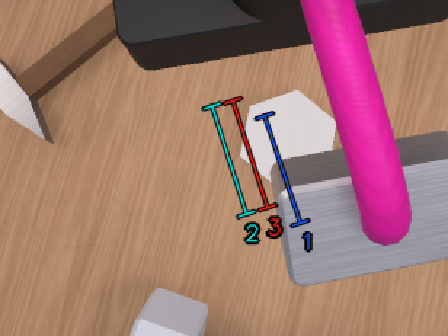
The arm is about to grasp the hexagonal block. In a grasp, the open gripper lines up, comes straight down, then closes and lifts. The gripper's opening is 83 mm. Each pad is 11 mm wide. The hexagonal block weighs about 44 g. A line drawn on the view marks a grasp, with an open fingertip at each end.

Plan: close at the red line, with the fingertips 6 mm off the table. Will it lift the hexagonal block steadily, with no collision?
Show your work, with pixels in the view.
Open fingertips: [232, 100] and [267, 207]
Way in: clear.
The fingers overlap it by 7 mm from their tips.
They meet a corner or a slope.
That's too steep for friction to hold.
Answer: No.
